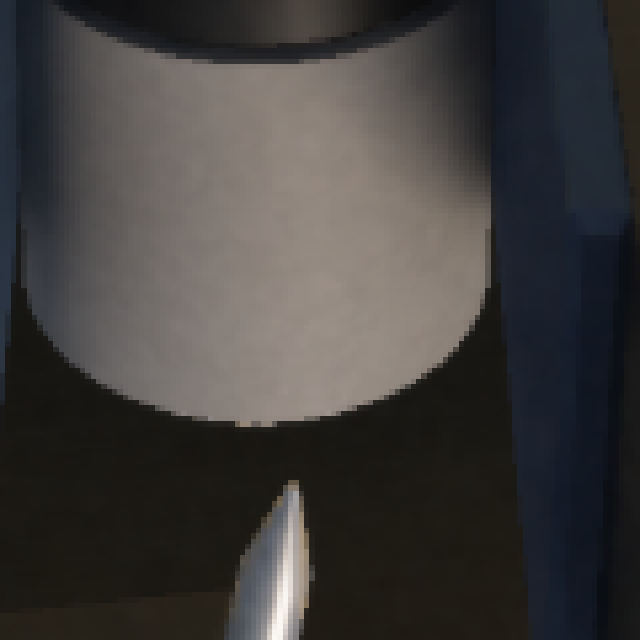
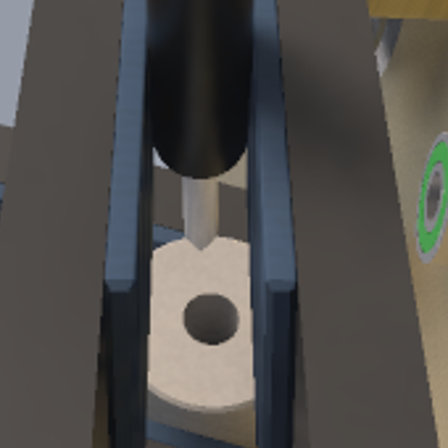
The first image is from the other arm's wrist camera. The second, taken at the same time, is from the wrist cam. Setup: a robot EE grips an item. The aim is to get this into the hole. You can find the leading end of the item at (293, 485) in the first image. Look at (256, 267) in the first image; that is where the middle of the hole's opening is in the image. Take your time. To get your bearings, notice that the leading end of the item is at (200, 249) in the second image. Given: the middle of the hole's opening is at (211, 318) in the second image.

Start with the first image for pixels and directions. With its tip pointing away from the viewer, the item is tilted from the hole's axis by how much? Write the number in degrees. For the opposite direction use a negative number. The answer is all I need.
1
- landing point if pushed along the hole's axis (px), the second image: (195, 300)
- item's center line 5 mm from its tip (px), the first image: (274, 575)
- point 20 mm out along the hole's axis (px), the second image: (222, 212)

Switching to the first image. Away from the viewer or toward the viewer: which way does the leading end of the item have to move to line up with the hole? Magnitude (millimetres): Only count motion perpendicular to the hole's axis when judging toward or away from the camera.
2.0 mm away

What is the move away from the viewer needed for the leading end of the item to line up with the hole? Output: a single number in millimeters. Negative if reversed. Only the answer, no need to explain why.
2.0
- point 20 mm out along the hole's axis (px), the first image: (256, 630)

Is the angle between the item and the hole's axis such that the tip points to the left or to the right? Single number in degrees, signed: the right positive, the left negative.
9

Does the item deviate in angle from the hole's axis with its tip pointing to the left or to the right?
right
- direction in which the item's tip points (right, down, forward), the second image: [0.02, 0.58, 0.81]
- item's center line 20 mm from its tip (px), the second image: (200, 162)
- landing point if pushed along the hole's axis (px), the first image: (294, 299)
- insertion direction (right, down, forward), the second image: [-0.03, 0.70, 0.72]

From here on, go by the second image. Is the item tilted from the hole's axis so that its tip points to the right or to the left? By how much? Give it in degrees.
2 deg right

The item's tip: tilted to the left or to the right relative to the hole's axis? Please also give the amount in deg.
2 deg right
